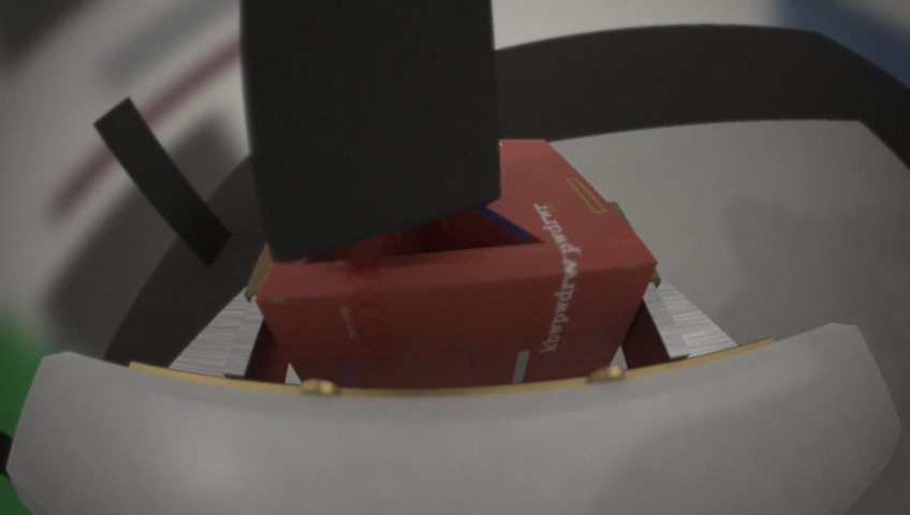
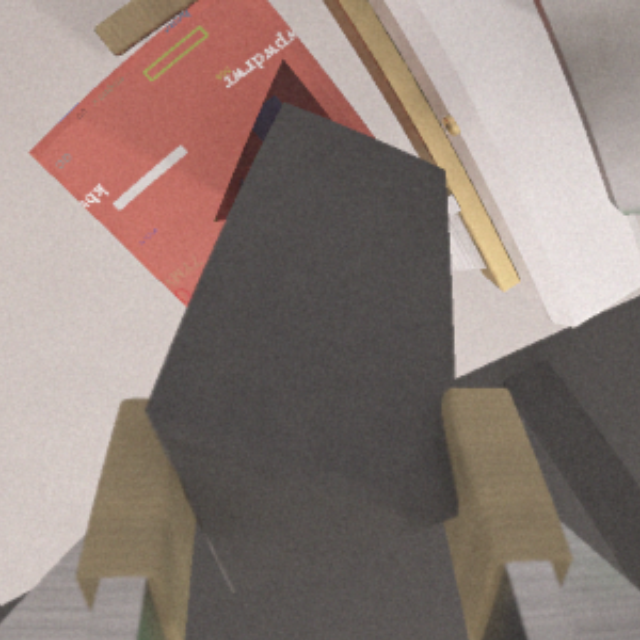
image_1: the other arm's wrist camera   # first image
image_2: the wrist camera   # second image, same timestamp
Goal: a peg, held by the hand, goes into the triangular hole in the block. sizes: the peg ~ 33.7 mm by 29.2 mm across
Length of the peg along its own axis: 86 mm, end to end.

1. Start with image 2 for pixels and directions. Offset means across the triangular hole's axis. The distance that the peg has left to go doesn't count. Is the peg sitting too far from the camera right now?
Yes

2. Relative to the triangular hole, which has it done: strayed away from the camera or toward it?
away

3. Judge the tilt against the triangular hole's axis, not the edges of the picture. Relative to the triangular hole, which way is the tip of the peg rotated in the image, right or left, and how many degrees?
Right, 14 degrees

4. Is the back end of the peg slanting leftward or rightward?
It slants leftward.

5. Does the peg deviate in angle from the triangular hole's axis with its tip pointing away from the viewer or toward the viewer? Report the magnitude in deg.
5° toward

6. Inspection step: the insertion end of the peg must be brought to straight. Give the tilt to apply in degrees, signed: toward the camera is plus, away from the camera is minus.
-5°

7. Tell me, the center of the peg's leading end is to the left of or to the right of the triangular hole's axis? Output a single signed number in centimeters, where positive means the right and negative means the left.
+0.88

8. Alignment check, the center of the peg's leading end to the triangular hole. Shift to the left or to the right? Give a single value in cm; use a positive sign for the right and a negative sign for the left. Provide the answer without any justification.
-0.88

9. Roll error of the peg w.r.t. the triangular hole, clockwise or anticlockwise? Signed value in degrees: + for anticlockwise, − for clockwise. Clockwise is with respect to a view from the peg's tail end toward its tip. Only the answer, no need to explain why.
+32

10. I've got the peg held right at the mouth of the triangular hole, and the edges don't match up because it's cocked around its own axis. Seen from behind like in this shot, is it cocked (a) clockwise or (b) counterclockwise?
b

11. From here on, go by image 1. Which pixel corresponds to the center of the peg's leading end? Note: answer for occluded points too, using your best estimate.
(373, 218)

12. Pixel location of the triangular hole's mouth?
(421, 215)

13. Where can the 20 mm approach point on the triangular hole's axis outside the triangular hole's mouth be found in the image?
(413, 100)

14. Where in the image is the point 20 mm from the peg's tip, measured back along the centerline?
(358, 82)

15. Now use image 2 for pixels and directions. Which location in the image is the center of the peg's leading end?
(347, 172)

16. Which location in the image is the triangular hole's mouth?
(295, 159)

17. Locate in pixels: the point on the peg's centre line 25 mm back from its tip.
(333, 233)

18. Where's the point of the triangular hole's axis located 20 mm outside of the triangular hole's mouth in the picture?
(302, 187)

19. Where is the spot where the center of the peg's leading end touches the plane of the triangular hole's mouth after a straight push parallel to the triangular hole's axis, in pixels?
(344, 166)

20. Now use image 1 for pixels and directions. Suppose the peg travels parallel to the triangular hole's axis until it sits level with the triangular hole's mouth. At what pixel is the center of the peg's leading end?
(377, 242)
